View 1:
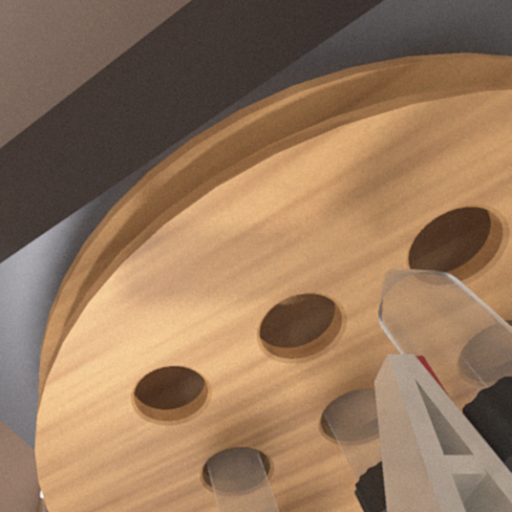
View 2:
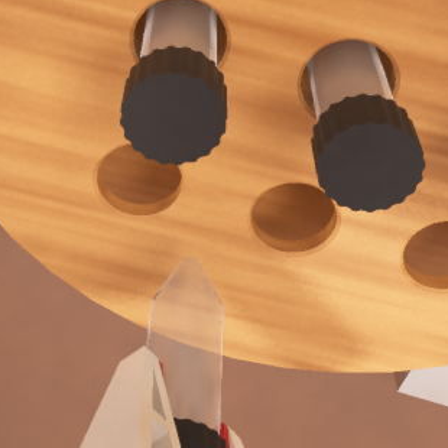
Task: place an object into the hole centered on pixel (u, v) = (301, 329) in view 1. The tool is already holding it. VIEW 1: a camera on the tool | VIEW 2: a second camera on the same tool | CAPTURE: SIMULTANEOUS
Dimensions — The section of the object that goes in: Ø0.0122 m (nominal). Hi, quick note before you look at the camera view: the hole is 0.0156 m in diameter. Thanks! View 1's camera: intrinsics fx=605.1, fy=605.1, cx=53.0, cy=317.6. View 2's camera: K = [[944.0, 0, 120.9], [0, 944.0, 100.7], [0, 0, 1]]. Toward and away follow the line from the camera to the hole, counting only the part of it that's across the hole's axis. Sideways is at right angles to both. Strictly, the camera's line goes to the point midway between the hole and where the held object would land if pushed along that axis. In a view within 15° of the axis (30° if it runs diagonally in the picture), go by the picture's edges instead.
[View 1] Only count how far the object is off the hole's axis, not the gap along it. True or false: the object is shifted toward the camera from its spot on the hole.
True
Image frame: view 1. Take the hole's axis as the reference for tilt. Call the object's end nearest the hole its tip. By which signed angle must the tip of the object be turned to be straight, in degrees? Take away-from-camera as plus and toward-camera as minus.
-7°
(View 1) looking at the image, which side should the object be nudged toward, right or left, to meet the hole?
left
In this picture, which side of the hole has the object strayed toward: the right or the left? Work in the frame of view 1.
It has strayed toward the right.
